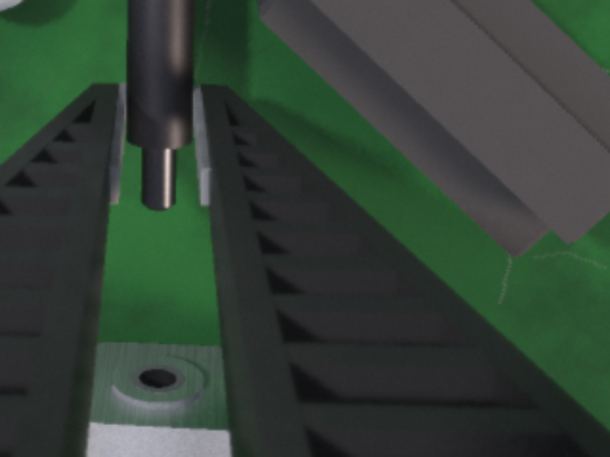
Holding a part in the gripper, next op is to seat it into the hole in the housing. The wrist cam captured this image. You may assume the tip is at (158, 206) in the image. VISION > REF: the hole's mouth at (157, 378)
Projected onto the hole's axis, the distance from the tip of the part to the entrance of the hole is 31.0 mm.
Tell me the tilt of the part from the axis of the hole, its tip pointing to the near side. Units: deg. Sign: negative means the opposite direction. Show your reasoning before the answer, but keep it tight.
If it were straight, the part would be seen about 69° from end-on
It's seen about 69° from end-on
Its back end leans 69 - 69 = 0°
So: 0

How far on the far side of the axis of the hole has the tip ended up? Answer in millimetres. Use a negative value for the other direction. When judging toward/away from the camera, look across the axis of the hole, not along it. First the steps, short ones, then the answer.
Tip at (158, 206), hole at (157, 378)
Gap along the axis ≈ 31.0 mm
Pushed straight in, it lands at (155, 391)
Its miss has a component of 12.7 px to the near side
Scale that way ≈ 3.18 px/mm
Offset = 12.7 / 3.18 = 4.0 mm
So: -4.0
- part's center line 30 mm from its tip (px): (160, 19)
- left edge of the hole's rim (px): (138, 377)
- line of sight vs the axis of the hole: 61°
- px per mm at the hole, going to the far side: 3.1
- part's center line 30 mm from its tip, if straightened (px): (161, 19)
